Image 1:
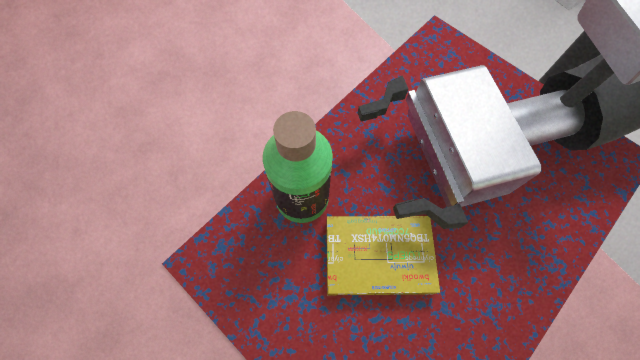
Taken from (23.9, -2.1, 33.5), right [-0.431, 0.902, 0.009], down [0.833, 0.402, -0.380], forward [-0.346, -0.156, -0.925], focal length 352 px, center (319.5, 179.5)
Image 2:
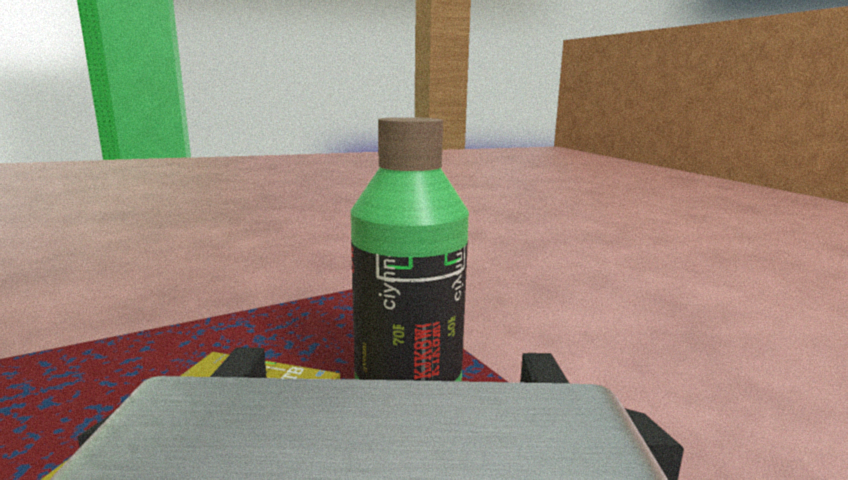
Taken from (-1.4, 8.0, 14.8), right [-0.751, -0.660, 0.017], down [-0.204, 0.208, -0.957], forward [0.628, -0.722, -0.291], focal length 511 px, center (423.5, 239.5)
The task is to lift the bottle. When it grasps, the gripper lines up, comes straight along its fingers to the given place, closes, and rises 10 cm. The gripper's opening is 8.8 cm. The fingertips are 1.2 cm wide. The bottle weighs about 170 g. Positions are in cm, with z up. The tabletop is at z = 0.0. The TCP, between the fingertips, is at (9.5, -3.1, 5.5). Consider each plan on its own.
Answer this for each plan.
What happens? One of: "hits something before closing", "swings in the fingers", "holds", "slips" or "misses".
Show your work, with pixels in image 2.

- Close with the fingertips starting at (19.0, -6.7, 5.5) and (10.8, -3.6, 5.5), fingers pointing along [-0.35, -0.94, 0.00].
Open fingertips: (311, 271) and (379, 346)
Their height above the table: 5.5 cm
Way in: clear.
Between the pads: nothing. They close 0.8 cm short of it.
Answer: misses

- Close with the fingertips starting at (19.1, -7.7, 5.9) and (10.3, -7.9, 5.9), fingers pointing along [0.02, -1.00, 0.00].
Open fingertips: (324, 260) and (460, 307)
Their height above the table: 5.9 cm
Way in: clear.
The fingers overlap it by 2.0 cm from their tips.
Width at the pads: 5.0 cm
Once gripped, the pads press on it about 20° from head-on.
Weight: about 170 g
Center of mass: (409, 286)
The pads can hold that.
Answer: holds

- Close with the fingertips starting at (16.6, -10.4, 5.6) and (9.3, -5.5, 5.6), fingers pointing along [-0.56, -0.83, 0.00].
Open fingertips: (396, 264) and (442, 341)
Their height above the table: 5.6 cm
Way in: clear.
The fingers overlap it by 2.7 cm from their tips.
Width at the pads: 5.2 cm
Once gripped, the pads press on it head-on.
Weight: about 170 g
Center of mass: (409, 286)
The pads can hold that.
Answer: holds
